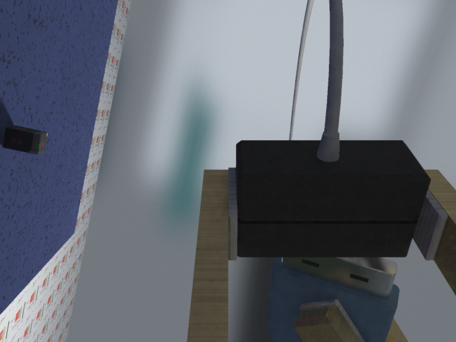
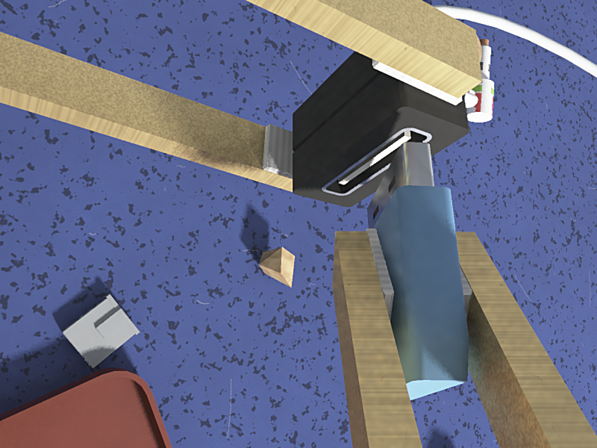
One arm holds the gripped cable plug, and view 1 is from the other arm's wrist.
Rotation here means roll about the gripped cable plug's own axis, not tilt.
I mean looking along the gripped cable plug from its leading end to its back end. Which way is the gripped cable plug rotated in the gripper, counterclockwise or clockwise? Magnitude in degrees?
counterclockwise, 4 degrees

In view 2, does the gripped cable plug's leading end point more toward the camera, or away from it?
away

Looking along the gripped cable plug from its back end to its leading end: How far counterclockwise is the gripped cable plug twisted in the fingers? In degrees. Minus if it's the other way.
-4

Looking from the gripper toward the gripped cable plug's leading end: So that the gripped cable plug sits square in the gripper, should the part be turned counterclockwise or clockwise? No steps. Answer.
counterclockwise
